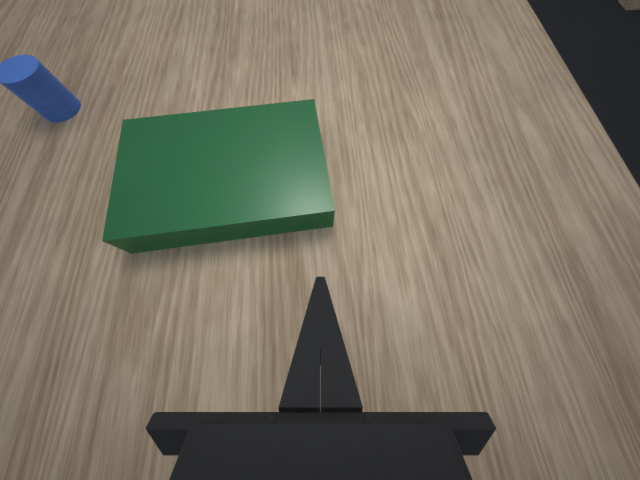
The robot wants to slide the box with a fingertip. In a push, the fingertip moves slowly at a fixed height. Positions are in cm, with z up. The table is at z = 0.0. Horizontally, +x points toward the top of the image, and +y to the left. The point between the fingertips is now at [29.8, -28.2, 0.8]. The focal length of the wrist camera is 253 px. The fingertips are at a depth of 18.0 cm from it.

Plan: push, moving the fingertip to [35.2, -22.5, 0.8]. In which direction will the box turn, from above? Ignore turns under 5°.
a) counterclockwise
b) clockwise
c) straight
c
